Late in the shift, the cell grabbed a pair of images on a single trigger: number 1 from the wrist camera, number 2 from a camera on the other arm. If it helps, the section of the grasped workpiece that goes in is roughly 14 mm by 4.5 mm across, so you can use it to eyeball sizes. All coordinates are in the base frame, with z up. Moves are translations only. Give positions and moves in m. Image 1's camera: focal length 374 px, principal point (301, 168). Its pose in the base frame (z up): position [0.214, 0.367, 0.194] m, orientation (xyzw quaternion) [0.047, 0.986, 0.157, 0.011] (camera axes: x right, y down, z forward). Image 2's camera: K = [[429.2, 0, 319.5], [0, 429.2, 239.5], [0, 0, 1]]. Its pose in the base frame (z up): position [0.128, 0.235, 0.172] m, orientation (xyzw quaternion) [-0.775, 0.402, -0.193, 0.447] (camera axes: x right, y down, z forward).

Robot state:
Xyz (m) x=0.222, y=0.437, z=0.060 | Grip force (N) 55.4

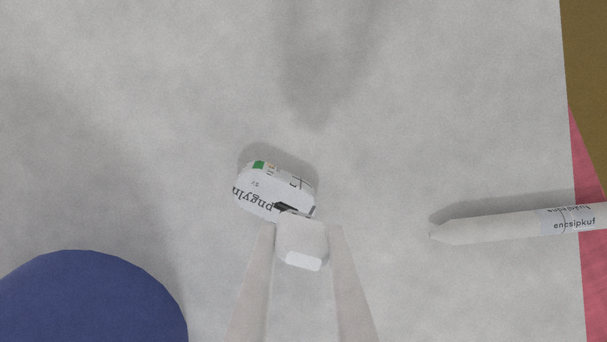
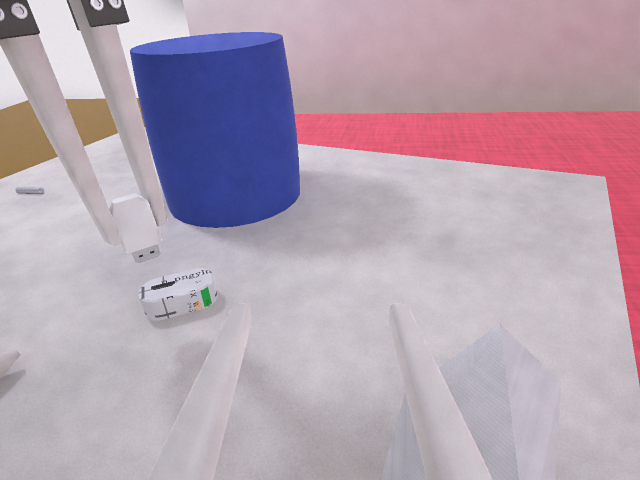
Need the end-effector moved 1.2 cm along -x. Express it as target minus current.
x=-0.012, y=0.000, z=0.000

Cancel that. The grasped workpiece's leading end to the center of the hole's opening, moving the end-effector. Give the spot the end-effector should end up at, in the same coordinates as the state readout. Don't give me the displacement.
x=0.230, y=0.446, z=0.032
